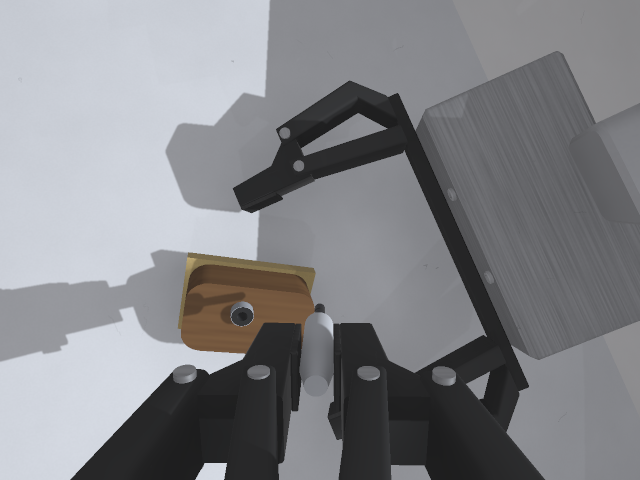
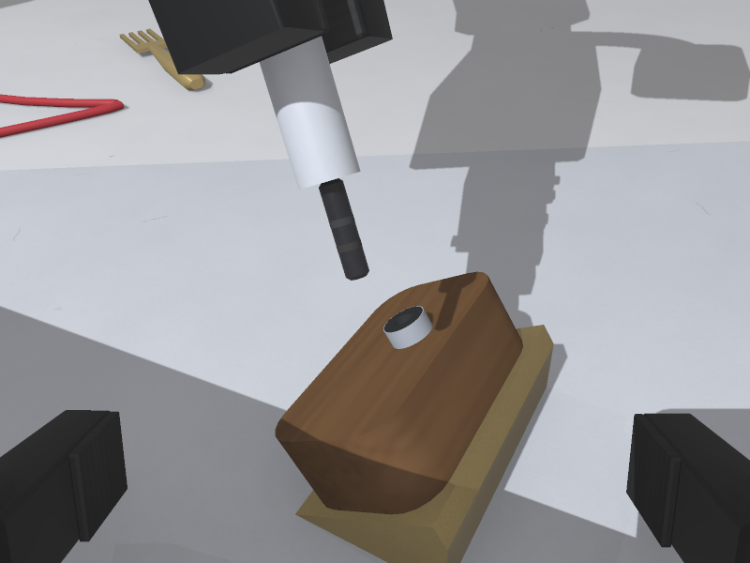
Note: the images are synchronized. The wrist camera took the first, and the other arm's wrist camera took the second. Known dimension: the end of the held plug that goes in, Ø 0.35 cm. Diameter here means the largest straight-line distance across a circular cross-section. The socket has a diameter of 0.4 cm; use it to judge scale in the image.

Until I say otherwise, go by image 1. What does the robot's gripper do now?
Tilt the held plug's back end 11° to the right and 11° away from the viewer, pivoting on its tip. Move the held plug 28.2 mm to the left and 9.3 mm away from the viewer. Then slide it straight in.
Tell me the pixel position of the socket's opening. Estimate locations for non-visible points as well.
(242, 316)
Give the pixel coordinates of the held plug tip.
(319, 307)
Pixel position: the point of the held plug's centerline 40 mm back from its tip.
(316, 370)
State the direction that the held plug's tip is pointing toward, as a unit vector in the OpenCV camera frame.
[0.02, -0.24, 0.97]
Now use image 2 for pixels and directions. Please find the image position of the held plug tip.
(358, 277)
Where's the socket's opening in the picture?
(403, 319)
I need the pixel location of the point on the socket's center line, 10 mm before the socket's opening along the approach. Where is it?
(378, 276)
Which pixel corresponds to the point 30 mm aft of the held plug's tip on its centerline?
(294, 62)
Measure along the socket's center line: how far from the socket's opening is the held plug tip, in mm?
20.3 mm
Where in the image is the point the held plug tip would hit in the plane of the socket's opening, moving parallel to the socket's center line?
(425, 388)
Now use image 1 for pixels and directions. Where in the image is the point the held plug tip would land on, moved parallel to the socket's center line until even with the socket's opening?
(309, 280)
